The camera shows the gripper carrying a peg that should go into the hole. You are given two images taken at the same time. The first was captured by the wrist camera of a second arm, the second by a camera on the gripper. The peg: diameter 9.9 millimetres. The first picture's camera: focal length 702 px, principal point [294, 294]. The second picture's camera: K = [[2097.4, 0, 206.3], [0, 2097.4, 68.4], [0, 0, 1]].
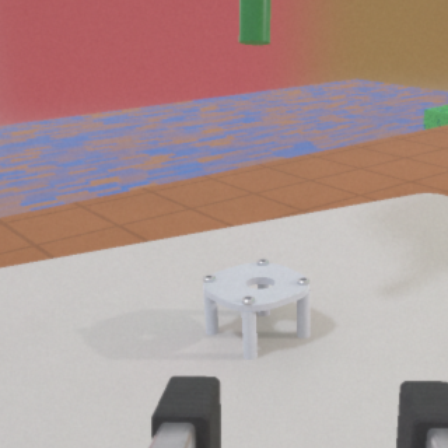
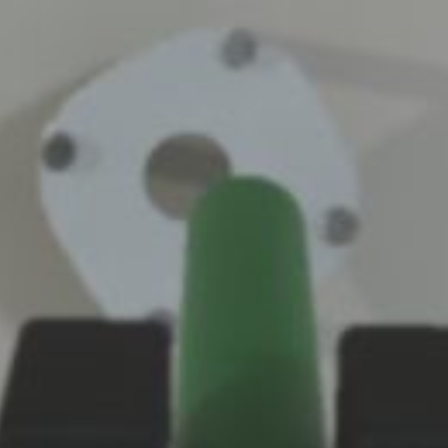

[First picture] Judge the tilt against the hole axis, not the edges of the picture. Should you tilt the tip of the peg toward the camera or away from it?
away

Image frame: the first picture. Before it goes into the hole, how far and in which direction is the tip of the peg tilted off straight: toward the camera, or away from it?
13° toward the camera

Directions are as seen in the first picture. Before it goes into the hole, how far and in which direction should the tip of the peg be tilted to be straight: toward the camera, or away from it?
13° away from the camera

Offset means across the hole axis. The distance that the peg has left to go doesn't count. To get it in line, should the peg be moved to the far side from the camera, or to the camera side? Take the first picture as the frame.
To the far side from the camera, 3.4 mm.

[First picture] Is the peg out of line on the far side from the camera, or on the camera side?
On the camera side, 3.4 mm.

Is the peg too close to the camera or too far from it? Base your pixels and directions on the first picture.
Too close
